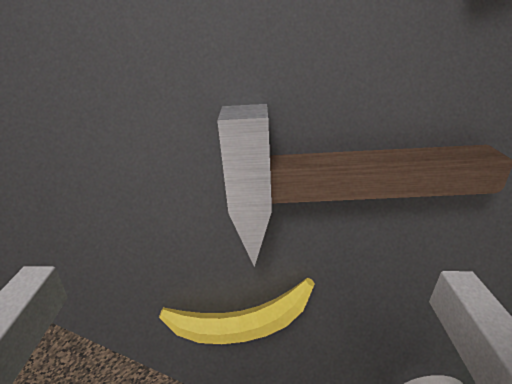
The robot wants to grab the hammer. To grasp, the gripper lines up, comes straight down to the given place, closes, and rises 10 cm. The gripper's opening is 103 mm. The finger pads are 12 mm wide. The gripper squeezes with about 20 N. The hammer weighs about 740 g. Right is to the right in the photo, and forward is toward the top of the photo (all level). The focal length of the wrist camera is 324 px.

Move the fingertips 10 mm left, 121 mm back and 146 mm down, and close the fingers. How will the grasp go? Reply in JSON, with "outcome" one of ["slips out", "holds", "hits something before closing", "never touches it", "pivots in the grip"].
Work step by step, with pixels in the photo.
Open fingertips: (182, 257) and (303, 258)
Their height above the table: 9 mm
Way in: clear.
Between the pads: nothing. They close 4 mm to the side of it.
Answer: {"outcome": "never touches it"}
